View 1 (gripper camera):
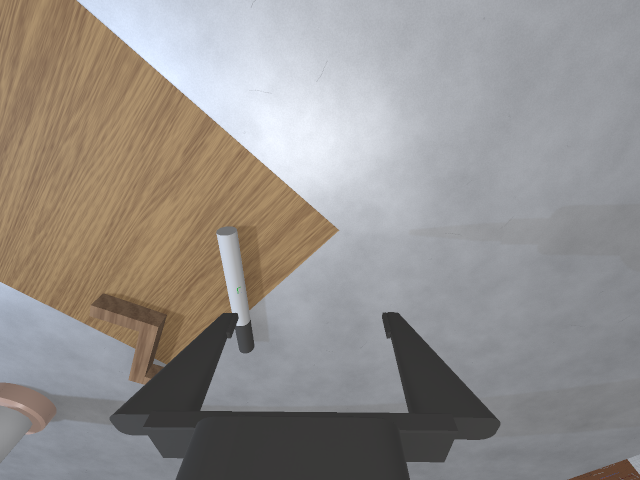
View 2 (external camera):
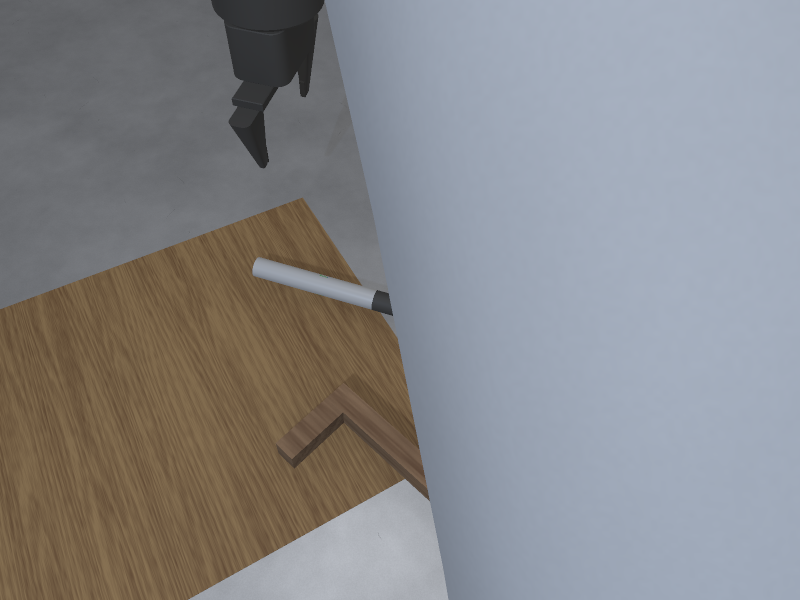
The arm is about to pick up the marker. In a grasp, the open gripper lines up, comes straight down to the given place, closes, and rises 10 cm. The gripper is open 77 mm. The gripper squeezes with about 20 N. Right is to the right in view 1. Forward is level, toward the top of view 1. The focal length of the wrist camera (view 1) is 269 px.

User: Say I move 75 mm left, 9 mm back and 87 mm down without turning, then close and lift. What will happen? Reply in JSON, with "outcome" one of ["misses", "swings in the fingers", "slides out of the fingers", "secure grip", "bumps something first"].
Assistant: {"outcome": "secure grip"}

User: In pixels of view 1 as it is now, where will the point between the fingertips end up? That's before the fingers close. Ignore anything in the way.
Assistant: (226, 244)

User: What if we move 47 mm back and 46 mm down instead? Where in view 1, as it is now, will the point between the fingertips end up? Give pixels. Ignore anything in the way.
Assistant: (314, 314)

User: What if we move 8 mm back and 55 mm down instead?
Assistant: (314, 266)
